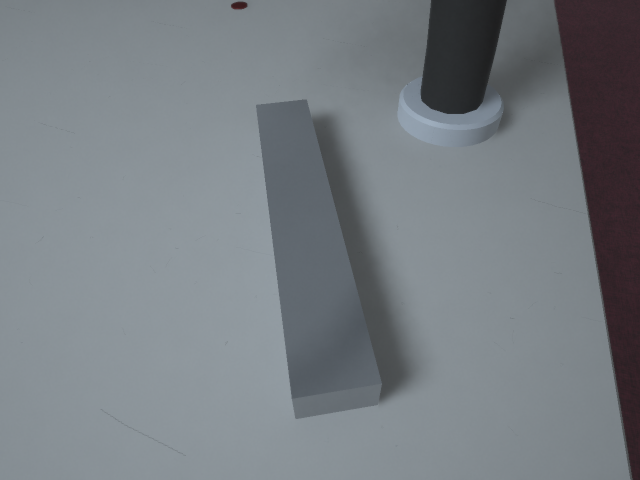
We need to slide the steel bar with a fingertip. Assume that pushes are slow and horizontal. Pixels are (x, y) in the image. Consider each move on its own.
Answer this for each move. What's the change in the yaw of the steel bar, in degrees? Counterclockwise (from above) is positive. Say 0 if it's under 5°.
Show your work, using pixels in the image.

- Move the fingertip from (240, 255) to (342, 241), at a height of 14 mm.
Center of mass: (302, 219)
Looking along the push, its line passes 25 mm right of the center of mass.
Pushing on the right turns it counterclockwise.
Answer: 22

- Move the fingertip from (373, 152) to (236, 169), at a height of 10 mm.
Center of mass: (302, 219)
Looking along the push, its line passes 66 mm right of the center of mass.
Pushing on the right turns it counterclockwise.
Answer: 27

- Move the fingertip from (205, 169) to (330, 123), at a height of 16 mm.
Center of mass: (302, 219)
Looking along the push, its line passes 83 mm left of the center of mass.
Pushing on the left turns it clockwise.
Answer: -23

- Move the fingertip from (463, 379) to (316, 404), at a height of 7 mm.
Center of mass: (302, 219)
Looking along the push, its line passes 125 mm left of the center of mass.
Pushing on the left turns it clockwise.
Answer: -13

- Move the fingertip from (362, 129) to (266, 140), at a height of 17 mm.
Center of mass: (302, 219)
Looking along the push, its line passes 89 mm right of the center of mass.
Pushing on the right turns it counterclockwise.
Answer: 16
